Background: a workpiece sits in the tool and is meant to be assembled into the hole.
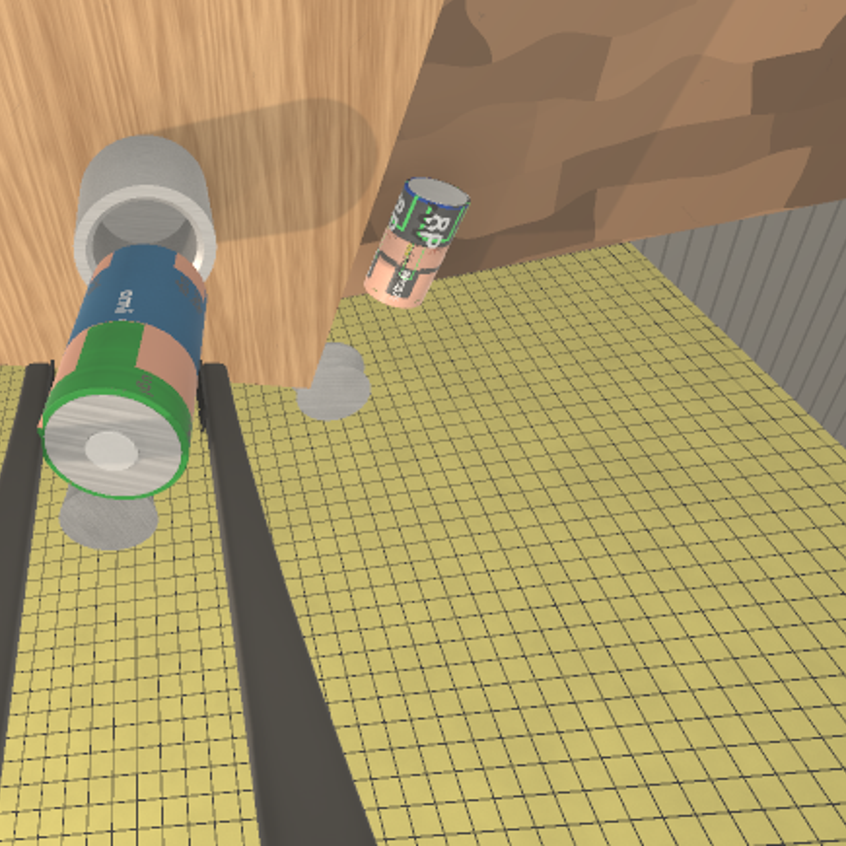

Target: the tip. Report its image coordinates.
(147, 296)

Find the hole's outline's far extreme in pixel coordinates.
(146, 295)

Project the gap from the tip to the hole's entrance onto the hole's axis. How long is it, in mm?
32 mm

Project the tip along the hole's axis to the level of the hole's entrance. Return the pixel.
(145, 238)

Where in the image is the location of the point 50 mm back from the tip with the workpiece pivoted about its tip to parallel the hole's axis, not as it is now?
(151, 420)

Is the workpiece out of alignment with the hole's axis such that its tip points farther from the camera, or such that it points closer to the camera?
farther

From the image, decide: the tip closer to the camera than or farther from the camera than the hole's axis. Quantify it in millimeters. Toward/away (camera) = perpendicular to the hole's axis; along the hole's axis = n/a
closer, 5 mm

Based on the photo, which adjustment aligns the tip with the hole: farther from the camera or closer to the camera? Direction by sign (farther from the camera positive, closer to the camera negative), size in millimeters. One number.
+5
